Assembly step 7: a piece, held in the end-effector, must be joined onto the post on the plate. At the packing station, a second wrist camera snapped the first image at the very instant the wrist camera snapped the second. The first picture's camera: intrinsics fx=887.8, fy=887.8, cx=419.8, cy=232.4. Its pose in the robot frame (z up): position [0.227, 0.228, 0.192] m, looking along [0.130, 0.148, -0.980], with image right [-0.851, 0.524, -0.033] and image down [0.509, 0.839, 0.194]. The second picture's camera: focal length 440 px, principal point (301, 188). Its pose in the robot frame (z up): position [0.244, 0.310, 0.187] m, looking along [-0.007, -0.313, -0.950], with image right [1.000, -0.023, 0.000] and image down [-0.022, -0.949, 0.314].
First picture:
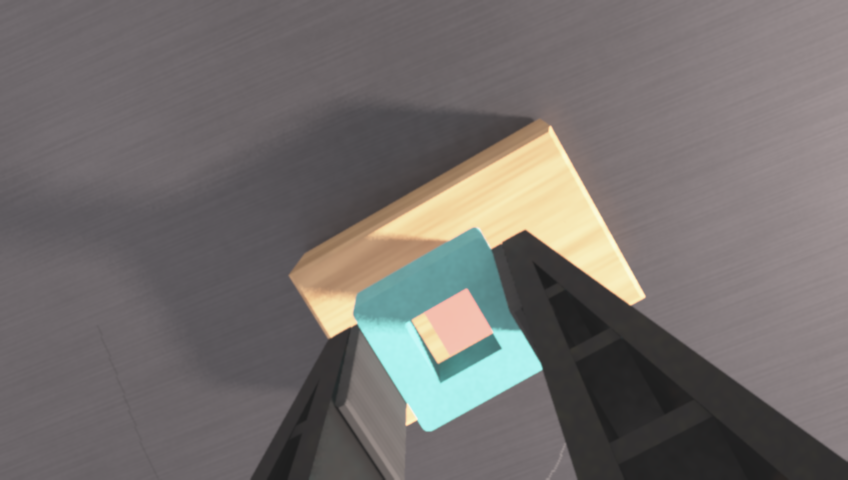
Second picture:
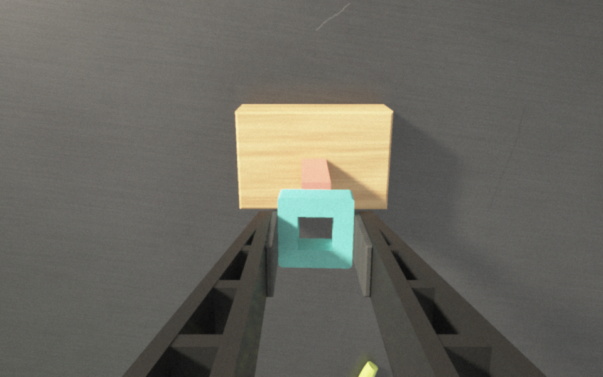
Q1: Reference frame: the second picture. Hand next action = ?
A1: Swing the piece's rear end 2° right, pivoting on its leading end. Shift the piece 0.8 mm right and 3.9 mm to the near side. Then push it straight on.
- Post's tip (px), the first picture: (460, 318)
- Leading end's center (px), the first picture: (450, 319)
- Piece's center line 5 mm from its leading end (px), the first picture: (452, 329)
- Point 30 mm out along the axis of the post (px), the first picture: (462, 386)
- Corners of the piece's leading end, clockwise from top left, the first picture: (353, 295), (477, 223), (546, 343), (424, 410)
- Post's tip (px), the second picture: (316, 196)
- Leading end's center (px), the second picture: (315, 222)
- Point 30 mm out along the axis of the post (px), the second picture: (319, 235)
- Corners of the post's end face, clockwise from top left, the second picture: (301, 182), (330, 182), (330, 209), (301, 209)
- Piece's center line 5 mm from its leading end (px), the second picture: (315, 229)
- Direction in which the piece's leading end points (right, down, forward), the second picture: [0.04, -0.29, 0.96]
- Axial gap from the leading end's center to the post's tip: 12.3 mm
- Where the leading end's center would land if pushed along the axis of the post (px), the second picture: (314, 207)
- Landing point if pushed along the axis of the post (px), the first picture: (450, 296)
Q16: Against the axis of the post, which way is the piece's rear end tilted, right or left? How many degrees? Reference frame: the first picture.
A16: Right, 3°
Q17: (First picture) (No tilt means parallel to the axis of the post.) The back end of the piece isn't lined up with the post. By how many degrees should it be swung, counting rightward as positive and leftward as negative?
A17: -3°
